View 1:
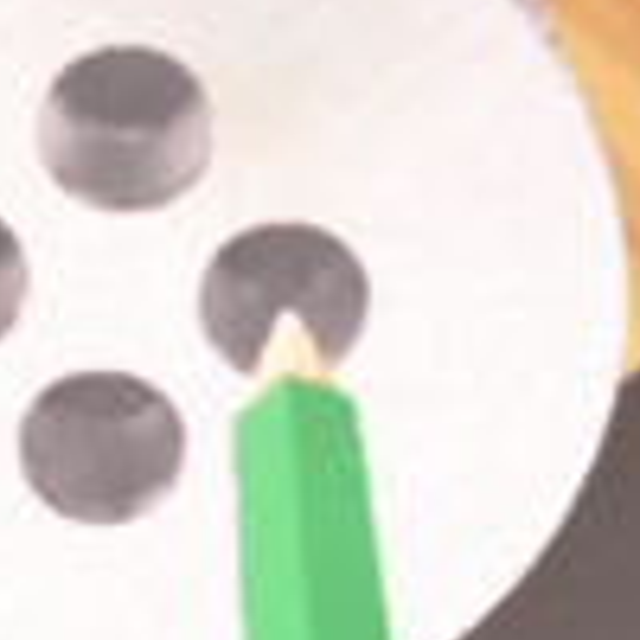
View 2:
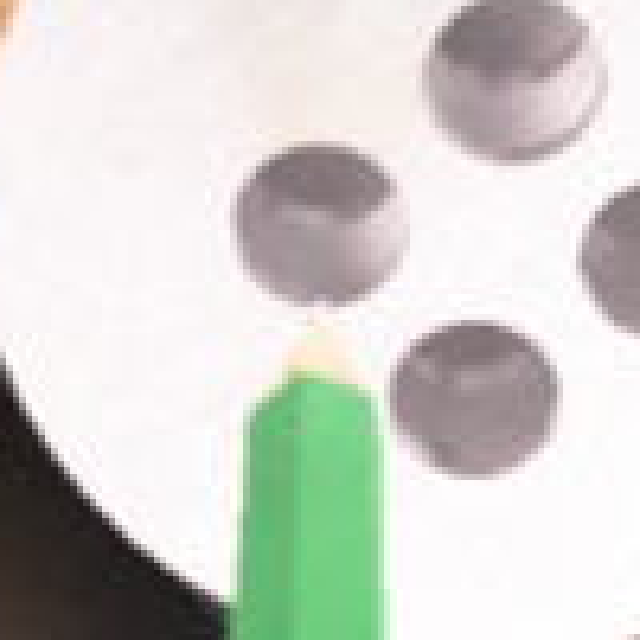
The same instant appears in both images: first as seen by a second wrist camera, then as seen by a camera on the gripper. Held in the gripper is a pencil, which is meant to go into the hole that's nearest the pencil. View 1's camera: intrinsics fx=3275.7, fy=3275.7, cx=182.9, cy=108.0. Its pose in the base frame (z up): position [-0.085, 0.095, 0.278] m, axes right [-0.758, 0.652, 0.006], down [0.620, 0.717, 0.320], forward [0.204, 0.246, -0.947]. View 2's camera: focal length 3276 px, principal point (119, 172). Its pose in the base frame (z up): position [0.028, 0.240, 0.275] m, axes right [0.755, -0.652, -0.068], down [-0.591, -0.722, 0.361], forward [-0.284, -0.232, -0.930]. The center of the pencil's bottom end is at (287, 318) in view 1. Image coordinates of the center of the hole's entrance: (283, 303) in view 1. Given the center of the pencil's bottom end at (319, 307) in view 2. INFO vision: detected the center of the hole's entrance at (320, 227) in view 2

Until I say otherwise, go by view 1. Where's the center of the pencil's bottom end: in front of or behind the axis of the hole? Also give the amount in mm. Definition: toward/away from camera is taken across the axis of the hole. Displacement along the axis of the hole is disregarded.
2 mm in front
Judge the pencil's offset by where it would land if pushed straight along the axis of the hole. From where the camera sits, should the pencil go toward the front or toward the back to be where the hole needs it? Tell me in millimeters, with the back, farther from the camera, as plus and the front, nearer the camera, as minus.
+2 mm
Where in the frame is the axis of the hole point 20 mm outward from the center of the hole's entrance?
(294, 412)
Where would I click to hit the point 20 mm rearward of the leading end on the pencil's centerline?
(298, 433)
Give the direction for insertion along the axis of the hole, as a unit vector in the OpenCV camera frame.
[-0.01, -0.32, 0.95]
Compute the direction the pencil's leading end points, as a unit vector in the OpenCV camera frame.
[-0.01, -0.32, 0.95]
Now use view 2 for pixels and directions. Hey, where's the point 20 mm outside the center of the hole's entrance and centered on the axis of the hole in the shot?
(317, 337)
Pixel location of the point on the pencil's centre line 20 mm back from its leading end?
(316, 428)
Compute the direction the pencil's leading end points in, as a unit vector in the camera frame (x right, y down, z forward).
[0.07, -0.36, 0.93]
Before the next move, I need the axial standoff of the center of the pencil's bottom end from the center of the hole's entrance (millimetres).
9
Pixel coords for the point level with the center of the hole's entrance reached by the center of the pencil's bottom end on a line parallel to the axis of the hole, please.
(320, 258)
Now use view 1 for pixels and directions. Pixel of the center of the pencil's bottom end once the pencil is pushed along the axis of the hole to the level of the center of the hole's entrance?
(283, 272)
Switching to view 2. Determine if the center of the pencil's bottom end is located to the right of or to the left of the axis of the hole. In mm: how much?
0 mm
